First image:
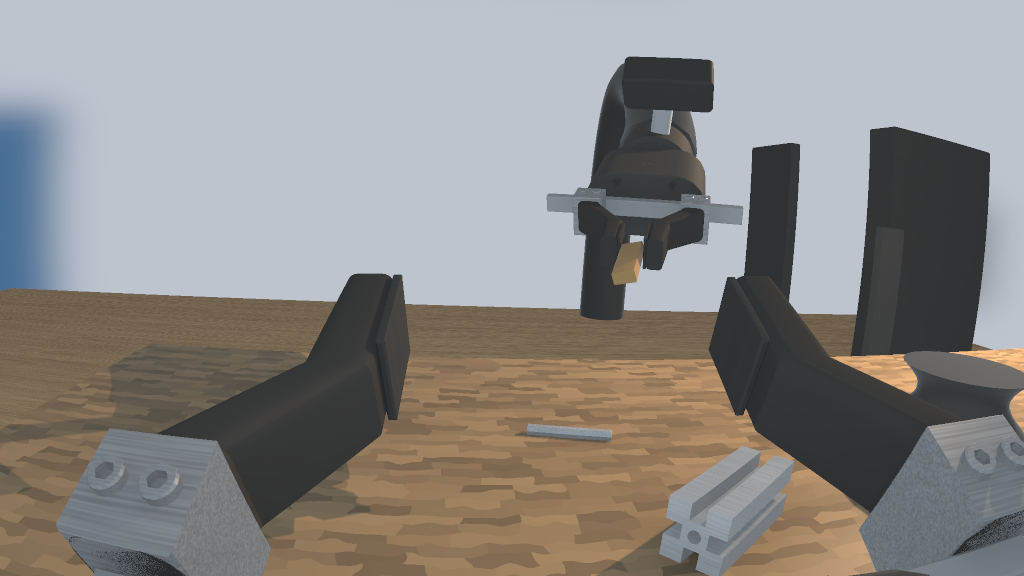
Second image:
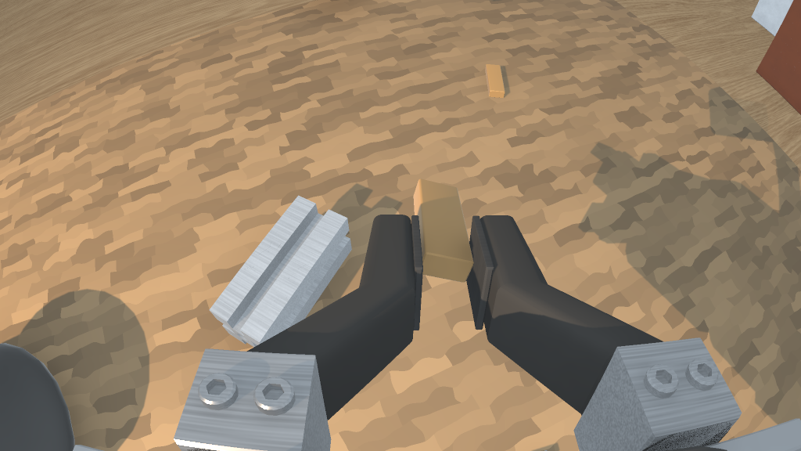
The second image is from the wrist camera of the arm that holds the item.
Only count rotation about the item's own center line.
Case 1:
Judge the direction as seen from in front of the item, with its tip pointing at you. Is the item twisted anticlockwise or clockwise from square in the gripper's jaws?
Anticlockwise
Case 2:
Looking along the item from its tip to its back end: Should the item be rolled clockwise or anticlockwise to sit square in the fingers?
Clockwise
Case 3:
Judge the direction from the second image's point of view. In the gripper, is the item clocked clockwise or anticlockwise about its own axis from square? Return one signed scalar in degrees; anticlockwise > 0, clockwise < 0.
-14.1
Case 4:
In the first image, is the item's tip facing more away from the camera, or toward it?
Toward
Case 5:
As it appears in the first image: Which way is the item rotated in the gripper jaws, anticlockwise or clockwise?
Anticlockwise
